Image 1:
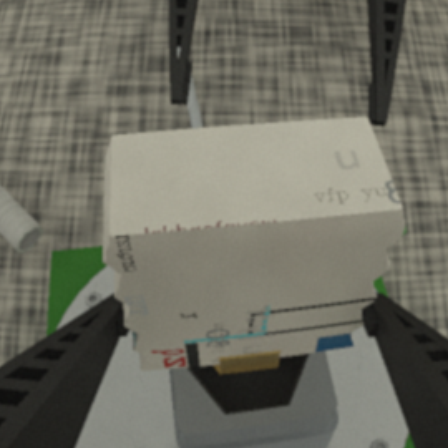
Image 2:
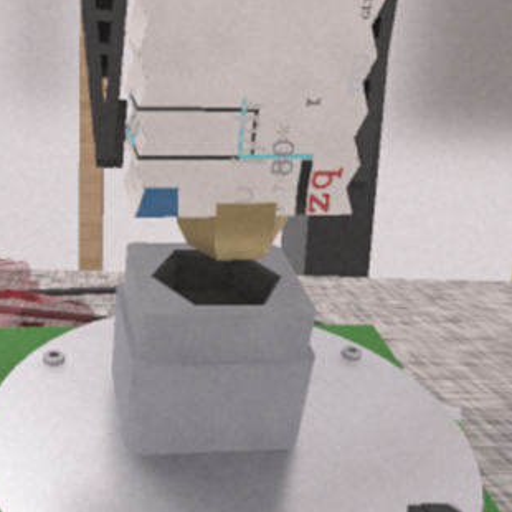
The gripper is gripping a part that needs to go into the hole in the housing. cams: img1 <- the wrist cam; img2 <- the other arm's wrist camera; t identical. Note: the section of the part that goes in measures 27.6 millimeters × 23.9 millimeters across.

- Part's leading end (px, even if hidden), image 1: (241, 336)
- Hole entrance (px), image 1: (249, 360)
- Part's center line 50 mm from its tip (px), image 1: (248, 224)
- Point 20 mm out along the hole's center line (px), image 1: (248, 328)
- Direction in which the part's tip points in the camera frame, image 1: [-0.05, 0.64, 0.76]
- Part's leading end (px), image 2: (230, 242)
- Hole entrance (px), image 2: (217, 276)
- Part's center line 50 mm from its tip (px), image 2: (248, 30)
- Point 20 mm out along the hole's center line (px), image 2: (227, 203)
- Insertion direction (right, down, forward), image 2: [-0.10, 0.85, 0.52]
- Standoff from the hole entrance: 10.6 mm
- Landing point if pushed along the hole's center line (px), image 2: (225, 280)
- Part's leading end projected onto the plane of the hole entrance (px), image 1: (242, 353)
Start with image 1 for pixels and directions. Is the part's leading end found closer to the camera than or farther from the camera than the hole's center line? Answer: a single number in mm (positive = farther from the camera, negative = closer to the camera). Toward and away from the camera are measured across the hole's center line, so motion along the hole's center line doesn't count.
2.3
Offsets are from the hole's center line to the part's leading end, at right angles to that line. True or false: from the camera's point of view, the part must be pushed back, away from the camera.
False
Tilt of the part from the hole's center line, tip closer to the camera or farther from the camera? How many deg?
Farther, 1°
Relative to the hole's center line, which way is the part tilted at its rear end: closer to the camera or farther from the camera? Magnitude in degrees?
Closer, 1°
